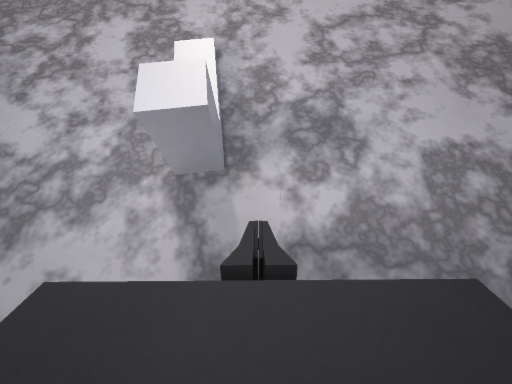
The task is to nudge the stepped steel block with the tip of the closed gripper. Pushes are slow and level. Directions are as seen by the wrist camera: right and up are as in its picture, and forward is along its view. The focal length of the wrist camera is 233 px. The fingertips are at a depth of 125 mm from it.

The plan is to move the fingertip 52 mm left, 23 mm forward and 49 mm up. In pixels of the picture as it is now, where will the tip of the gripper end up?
[177, 147]

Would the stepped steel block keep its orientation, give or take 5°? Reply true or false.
false
